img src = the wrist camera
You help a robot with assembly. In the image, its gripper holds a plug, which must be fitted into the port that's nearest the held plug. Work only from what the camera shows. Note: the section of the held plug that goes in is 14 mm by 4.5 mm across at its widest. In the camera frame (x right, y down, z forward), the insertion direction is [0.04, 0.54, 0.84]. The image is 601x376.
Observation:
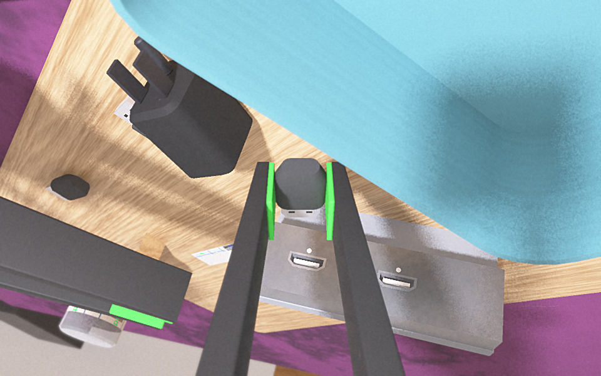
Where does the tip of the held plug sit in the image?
x=300, y=212
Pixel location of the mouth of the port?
x=306, y=261
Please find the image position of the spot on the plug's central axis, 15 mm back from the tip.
x=300, y=190
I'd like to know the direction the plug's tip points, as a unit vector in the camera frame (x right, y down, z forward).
[0.00, 0.53, 0.85]
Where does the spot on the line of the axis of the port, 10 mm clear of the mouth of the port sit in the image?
x=305, y=251
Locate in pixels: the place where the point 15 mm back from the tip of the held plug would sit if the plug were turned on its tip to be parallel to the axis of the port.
x=298, y=190
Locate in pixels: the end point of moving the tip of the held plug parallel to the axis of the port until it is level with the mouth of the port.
x=303, y=257
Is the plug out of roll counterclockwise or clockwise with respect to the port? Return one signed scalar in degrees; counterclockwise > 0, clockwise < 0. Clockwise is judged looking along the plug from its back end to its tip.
14
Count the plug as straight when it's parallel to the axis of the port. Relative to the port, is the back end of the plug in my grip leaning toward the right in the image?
Yes
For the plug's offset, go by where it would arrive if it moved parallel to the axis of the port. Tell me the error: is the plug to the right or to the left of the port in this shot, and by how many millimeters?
To the left, 0.9 millimeters
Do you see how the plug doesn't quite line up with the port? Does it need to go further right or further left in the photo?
It needs to go further right.
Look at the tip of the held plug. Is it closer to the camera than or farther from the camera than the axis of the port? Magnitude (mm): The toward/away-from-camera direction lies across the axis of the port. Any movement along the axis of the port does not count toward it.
1.9 mm farther
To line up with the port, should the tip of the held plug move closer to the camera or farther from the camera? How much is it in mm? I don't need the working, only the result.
1.9 mm closer
